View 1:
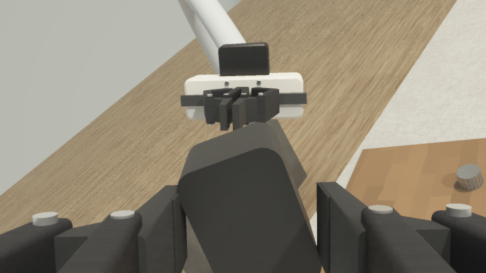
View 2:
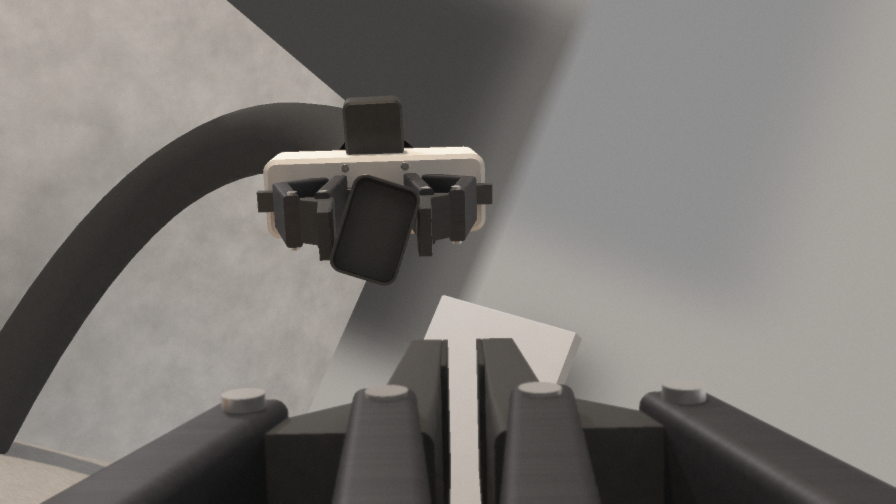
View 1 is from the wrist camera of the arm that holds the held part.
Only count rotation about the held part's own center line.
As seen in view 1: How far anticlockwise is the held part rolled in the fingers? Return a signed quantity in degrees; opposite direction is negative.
20
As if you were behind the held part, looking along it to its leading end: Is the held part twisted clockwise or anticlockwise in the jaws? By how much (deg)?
anticlockwise, 20°
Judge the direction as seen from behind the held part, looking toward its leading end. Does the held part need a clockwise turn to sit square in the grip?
yes
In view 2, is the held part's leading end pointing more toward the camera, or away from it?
toward
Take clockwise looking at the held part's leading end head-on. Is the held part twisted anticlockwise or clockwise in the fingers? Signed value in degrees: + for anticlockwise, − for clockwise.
-20
